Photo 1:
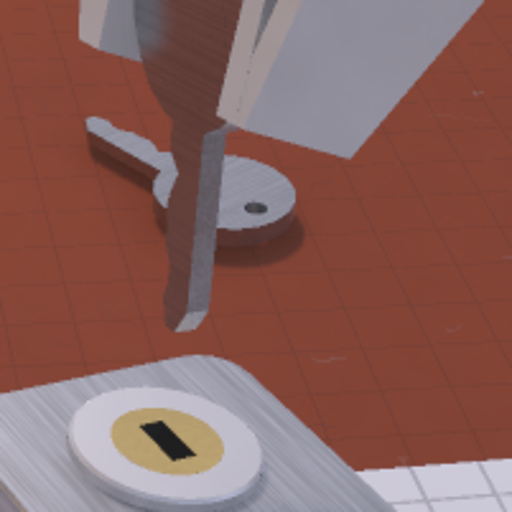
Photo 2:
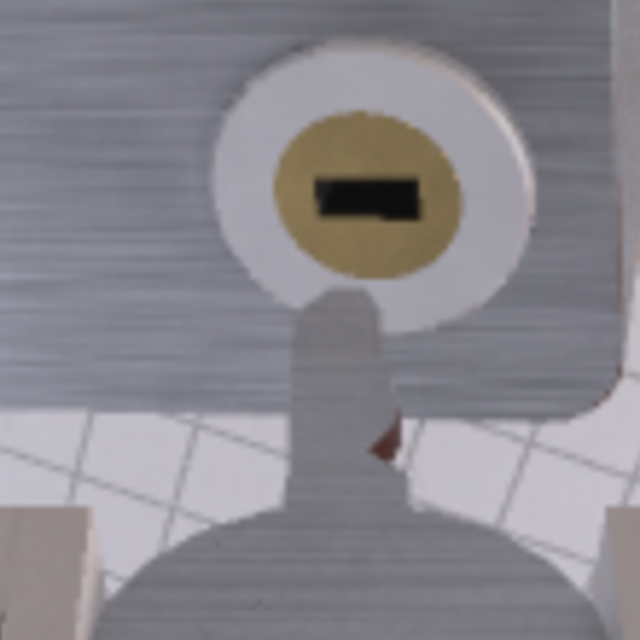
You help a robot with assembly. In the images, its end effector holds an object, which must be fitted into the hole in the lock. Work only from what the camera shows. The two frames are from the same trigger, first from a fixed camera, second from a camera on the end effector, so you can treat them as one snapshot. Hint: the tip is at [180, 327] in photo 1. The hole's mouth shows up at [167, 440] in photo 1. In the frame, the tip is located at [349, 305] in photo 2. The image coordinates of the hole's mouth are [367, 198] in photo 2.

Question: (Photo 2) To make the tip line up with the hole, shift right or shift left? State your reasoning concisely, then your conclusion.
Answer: Tip at [349, 305], hole at [367, 198]
Gap along the axis ≈ 13.7 mm
Pushed straight in, it lands at [388, 192]
Its miss has a component of 17.5 px right
Scale that way ≈ 15.54 px/mm
Offset = 17.5 / 15.54 = 1.1 mm
=> Left

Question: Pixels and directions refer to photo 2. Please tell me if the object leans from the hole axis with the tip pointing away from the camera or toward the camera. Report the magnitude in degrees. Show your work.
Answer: Tip at [349, 305]
20 mm back along its center line: [349, 513]
If it were straight, that would be at [276, 512]
The difference has a component of 19.2 px toward the camera
At about 15.18 px/mm, that's 19.2 / 15.18 = 1.3 mm
Its tail end leans asin(1.3 / 20) = 4° that way, so its tip points away from the camera
=> Away, 4°

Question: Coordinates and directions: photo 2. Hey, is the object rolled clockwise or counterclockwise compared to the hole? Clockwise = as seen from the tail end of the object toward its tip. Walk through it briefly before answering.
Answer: Across its tip, its midline runs from [332, 305] to [365, 305]
Matched to the hole, that would run from [332, 306] to [365, 303]
So it's rolled about 6° clockwise
=> Clockwise

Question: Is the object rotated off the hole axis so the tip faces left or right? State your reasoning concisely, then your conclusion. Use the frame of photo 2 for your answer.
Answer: Tip at [349, 305]
20 mm back along its center line: [349, 513]
If it were straight, that would be at [276, 512]
The difference has a component of 68.0 px right
At about 19.72 px/mm, that's 68.0 / 19.72 = 3.4 mm
Its tail end leans asin(3.4 / 20) = 10° that way, so its tip points left
=> Left

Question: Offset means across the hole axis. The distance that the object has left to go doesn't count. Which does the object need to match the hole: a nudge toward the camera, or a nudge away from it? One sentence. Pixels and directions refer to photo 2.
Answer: It needs a nudge away from the camera.

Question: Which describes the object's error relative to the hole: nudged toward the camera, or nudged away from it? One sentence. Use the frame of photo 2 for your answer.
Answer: It's nudged toward the camera.
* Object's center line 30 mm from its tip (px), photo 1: [206, 41]
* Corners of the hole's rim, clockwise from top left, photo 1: [137, 425], [161, 420], [196, 456], [172, 461]
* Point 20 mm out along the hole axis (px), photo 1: [202, 281]
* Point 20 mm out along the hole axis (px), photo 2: [305, 369]
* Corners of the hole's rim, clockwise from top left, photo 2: [312, 176], [418, 176], [422, 219], [317, 218]
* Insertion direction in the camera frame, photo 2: [0.18, -0.57, 0.80]
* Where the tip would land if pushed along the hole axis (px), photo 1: [157, 434]

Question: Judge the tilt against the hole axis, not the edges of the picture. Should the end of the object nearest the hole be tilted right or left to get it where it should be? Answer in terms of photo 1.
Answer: left

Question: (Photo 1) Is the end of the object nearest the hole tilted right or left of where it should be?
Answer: right
